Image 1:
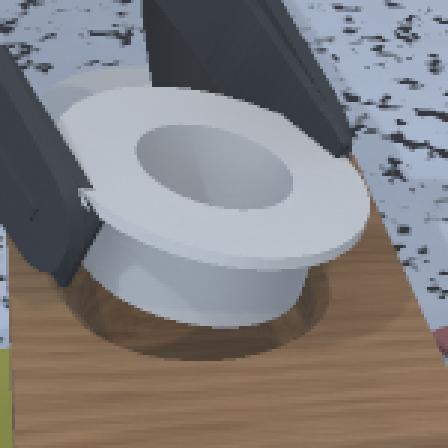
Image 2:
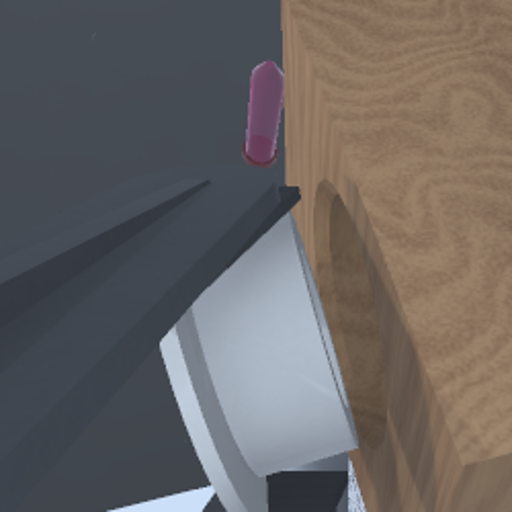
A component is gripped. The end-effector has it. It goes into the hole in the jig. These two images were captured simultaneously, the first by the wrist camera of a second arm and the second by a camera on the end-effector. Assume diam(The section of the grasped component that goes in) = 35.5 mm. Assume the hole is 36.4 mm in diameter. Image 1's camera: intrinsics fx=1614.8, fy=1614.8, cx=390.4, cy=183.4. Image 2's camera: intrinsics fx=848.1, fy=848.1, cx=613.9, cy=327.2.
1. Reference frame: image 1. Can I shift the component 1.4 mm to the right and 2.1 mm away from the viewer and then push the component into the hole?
No. That move goes the wrong way. Swing the component's rear end 12° to the left, pivoting on its leading end. Move the component 1.4 mm to the right and 2.1 mm toward the viewer. Then guide it straight in.
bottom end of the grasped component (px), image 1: (189, 256)
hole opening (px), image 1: (198, 285)
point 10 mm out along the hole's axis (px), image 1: (200, 228)
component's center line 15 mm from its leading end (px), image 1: (213, 173)
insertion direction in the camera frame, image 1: [-0.09, 0.88, 0.47]
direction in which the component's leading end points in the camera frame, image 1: [-0.29, 0.84, 0.45]
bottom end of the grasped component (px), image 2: (324, 329)
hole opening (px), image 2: (346, 316)
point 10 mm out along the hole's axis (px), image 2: (275, 329)
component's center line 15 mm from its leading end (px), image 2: (215, 357)
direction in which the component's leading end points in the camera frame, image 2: [0.92, -0.26, 0.28]
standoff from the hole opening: 3.8 mm
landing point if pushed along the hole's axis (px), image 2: (351, 324)
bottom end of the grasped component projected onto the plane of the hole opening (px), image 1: (189, 277)

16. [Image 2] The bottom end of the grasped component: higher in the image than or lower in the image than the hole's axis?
lower

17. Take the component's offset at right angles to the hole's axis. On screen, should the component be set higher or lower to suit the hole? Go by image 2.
higher
